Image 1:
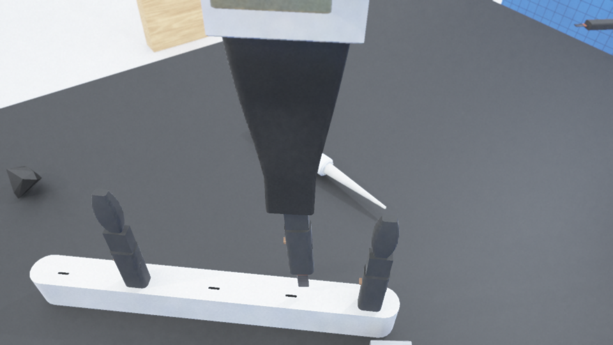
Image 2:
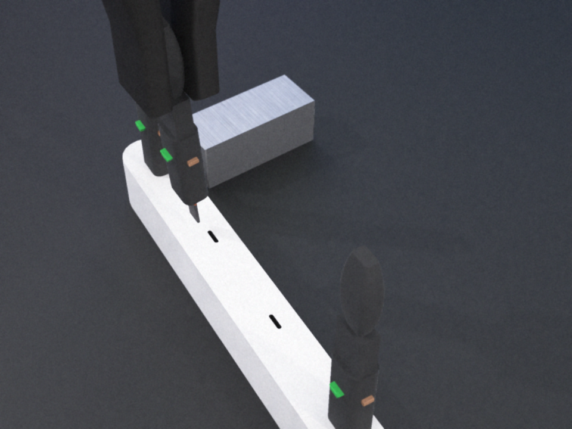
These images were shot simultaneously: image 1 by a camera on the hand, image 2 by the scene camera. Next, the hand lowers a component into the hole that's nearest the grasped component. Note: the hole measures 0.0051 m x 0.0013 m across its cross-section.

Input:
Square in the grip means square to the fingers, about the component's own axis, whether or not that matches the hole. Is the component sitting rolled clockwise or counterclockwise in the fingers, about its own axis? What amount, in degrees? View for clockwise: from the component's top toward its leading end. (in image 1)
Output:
0°
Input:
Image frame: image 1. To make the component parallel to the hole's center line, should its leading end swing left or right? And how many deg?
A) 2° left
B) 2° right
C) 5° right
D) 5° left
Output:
D
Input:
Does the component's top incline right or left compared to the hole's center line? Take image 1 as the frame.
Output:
Left
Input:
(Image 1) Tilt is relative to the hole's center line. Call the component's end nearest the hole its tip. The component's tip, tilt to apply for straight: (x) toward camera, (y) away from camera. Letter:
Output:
y
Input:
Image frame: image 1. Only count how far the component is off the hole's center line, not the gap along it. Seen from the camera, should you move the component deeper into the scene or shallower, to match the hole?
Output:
Shallower
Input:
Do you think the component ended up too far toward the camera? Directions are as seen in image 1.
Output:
No
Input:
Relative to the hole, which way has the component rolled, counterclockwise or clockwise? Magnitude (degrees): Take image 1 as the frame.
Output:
3° counterclockwise
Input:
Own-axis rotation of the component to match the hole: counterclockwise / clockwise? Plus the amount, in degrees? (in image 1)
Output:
3° clockwise
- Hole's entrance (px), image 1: (291, 295)
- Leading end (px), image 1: (303, 286)
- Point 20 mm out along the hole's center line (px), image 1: (291, 269)
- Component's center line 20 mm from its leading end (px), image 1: (300, 254)
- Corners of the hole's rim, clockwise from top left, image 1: (285, 293), (297, 295), (296, 297), (285, 296)
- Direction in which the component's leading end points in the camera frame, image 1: [0.05, 0.78, 0.62]
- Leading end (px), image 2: (194, 217)
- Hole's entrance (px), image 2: (212, 236)
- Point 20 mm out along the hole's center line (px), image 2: (208, 182)
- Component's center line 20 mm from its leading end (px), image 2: (185, 169)
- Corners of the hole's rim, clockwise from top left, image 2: (206, 231), (210, 229), (219, 241), (215, 243)
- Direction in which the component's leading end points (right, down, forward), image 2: [0.04, 0.60, 0.80]
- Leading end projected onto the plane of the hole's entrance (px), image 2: (196, 228)
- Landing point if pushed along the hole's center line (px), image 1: (303, 291)
